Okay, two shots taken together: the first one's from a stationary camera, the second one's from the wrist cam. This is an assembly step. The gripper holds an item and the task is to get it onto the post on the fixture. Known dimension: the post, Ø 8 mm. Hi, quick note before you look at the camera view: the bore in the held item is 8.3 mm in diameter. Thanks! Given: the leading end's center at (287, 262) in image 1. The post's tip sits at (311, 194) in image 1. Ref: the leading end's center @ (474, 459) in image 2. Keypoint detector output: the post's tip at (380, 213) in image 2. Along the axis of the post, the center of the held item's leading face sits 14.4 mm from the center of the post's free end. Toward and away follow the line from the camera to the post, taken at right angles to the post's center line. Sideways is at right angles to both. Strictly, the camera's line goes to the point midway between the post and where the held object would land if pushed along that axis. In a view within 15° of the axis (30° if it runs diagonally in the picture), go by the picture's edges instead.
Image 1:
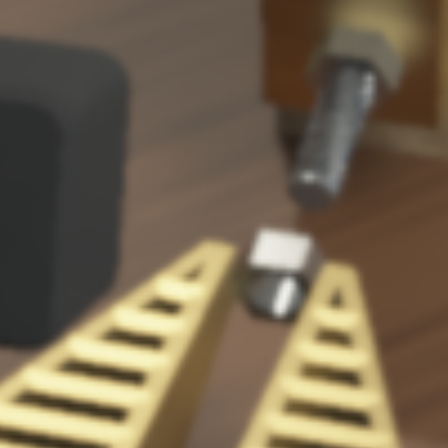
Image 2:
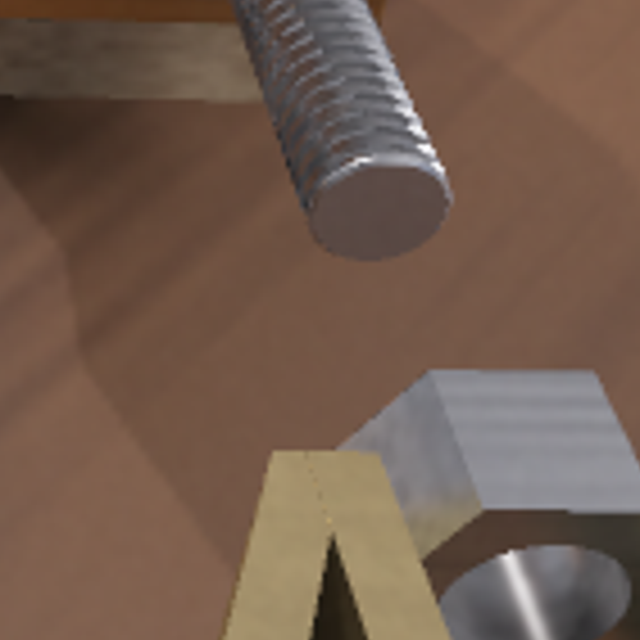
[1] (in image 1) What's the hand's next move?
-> It's lined up and straight, so push it straight on.
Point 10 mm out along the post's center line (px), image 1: (294, 241)
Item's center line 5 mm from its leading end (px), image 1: (278, 285)
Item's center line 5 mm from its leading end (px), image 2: (516, 565)
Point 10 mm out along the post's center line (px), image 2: (444, 375)
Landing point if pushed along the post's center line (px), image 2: (378, 214)
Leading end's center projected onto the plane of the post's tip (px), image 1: (310, 195)
